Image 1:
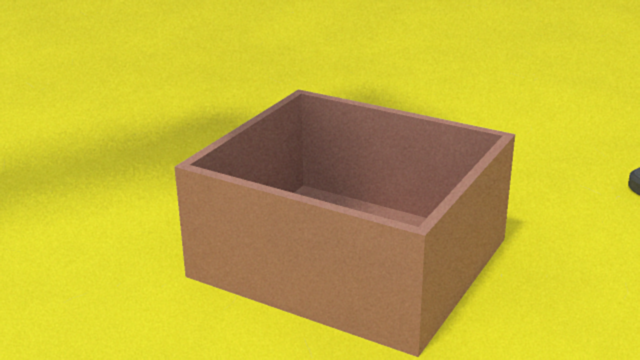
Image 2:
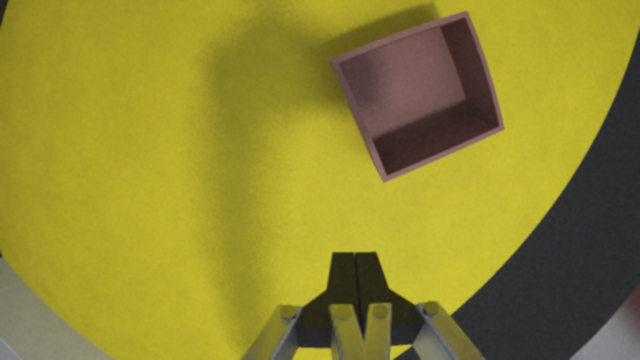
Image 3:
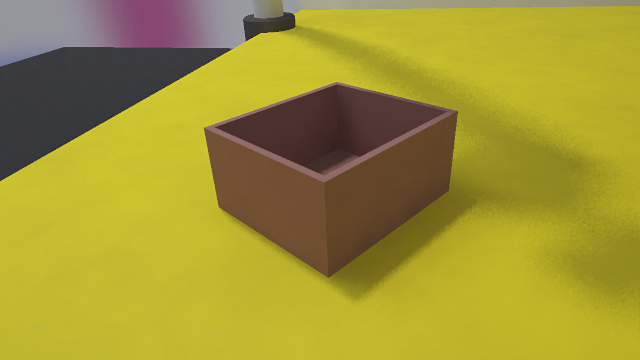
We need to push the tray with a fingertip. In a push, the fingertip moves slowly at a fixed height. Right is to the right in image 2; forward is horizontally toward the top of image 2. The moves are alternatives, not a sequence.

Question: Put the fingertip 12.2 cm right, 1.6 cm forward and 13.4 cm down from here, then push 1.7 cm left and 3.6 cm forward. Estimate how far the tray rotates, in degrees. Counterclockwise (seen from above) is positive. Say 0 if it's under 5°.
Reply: 15

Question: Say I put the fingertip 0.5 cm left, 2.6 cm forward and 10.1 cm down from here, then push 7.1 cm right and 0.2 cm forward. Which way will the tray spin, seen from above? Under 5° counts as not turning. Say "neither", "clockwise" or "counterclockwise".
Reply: counterclockwise

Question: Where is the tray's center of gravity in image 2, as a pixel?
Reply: [415, 92]

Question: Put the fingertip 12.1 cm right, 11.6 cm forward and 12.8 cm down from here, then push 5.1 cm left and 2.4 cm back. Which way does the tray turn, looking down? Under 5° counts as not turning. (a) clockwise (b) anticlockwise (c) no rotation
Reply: b

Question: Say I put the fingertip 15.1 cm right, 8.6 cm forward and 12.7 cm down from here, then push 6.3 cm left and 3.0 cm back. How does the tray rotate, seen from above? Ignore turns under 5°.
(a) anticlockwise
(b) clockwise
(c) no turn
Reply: b

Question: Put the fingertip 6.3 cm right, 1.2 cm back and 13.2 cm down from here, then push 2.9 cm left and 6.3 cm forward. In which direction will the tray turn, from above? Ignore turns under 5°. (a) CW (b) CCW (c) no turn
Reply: a

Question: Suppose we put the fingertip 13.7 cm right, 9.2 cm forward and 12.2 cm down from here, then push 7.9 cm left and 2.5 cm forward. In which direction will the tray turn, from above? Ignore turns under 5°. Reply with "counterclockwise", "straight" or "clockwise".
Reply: counterclockwise
